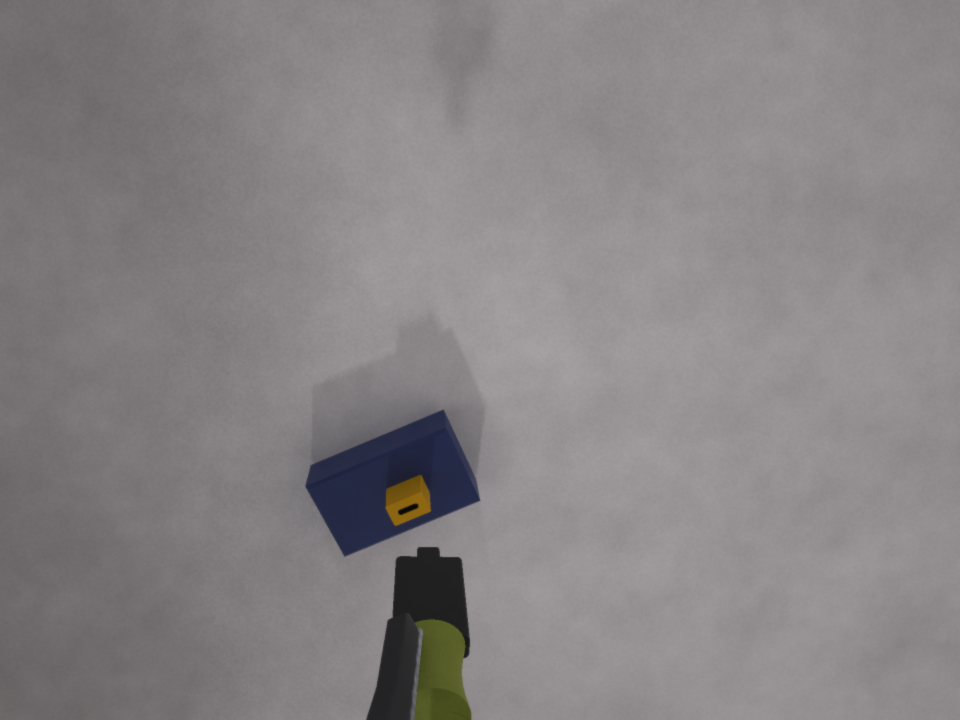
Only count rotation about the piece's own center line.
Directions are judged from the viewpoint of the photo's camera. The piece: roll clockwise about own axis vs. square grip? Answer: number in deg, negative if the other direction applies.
29
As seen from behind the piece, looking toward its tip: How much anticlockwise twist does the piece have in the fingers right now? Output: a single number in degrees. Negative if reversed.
-29
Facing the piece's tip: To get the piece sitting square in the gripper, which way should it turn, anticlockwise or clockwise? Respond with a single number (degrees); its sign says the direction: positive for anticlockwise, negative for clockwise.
-29
